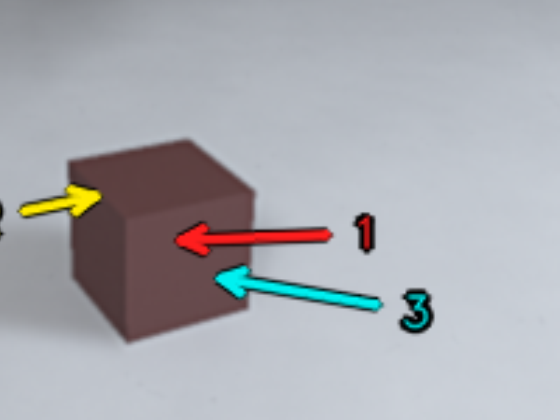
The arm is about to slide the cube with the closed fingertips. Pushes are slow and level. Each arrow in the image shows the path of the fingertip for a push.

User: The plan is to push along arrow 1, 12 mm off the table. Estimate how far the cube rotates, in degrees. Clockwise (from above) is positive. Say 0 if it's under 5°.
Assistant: -13
